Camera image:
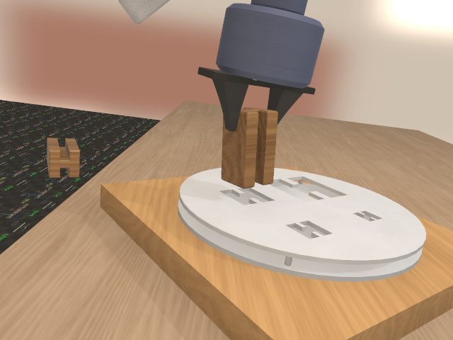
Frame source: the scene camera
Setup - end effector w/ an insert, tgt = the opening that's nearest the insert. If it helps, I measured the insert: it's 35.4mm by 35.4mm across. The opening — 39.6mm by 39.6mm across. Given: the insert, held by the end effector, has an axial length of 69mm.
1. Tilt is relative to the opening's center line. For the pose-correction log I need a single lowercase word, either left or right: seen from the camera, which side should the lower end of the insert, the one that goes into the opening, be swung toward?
left
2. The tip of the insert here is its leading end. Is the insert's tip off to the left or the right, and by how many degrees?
The right, 5°
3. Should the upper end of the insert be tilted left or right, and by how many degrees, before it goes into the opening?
Right, 5 degrees
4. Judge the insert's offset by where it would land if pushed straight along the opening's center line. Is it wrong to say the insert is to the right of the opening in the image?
Yes
